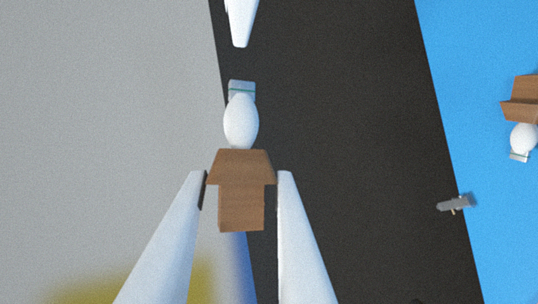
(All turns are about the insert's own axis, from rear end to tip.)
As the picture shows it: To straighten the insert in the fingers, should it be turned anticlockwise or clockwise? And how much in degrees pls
Anticlockwise, 15.9°
